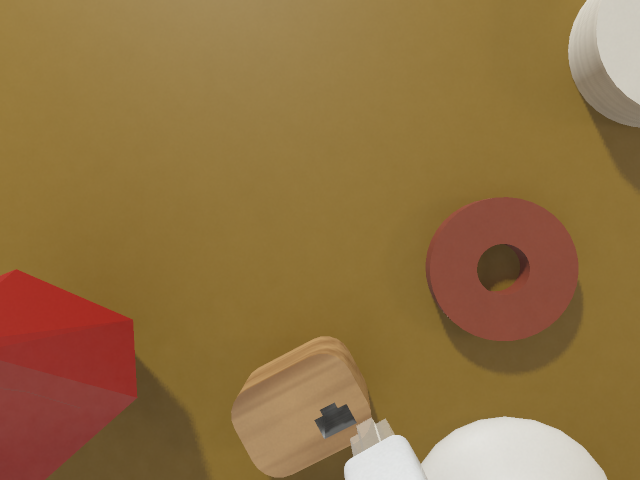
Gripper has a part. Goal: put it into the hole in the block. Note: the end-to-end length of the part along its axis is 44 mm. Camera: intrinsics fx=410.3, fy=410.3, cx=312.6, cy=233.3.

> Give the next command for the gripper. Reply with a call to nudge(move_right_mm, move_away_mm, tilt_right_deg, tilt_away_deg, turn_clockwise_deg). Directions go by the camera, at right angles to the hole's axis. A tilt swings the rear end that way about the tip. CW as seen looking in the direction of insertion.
nudge(-11.3, 5.1, -4, 2, 1)
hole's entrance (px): [335, 421]
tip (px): [373, 438]
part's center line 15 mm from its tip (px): [382, 468]
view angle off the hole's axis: 26 degrees
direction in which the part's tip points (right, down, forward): [0.00, 0.00, 1.00]
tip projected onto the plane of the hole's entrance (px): [368, 405]
